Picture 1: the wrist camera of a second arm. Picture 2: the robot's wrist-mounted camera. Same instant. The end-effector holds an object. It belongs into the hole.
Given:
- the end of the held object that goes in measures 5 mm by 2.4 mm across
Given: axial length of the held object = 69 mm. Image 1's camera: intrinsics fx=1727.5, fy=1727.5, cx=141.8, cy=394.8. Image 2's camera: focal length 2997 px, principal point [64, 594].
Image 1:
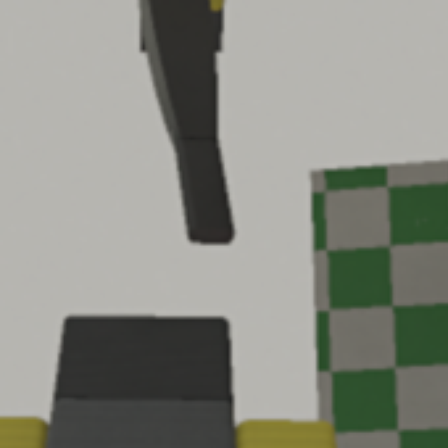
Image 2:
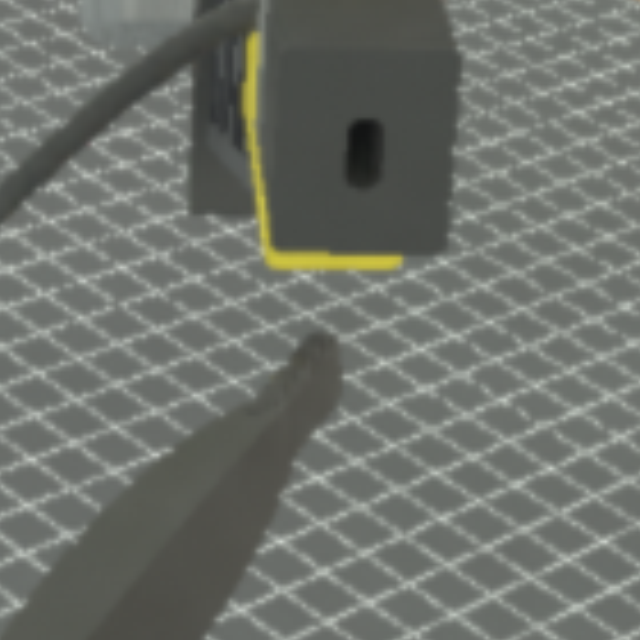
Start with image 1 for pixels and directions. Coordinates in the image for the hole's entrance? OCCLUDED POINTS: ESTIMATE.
[146, 376]
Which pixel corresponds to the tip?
[211, 236]
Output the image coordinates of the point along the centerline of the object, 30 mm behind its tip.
[183, 59]
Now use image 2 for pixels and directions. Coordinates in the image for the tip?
[324, 367]
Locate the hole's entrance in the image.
[364, 153]
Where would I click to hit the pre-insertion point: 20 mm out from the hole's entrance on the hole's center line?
[389, 263]
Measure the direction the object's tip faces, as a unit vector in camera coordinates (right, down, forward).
[0.32, -0.36, 0.88]
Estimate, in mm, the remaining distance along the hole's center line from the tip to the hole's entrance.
22.7 mm
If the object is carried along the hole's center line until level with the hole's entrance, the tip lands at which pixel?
[303, 235]
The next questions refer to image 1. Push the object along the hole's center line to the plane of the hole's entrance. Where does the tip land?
[214, 339]
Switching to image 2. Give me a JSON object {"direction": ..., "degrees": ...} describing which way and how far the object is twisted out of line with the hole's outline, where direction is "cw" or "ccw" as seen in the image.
{"direction": "ccw", "degrees": 7}
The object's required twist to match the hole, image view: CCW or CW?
CW
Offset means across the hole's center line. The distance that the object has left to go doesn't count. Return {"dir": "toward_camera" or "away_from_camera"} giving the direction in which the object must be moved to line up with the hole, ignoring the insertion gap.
{"dir": "toward_camera"}
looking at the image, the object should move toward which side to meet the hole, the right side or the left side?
the right side
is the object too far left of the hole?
yes
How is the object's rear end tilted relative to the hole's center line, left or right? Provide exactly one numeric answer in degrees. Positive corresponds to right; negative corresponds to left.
-16
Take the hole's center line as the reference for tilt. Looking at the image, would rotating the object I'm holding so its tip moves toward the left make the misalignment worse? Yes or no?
No
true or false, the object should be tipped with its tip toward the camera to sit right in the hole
true
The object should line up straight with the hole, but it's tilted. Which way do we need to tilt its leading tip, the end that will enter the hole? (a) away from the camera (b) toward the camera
b
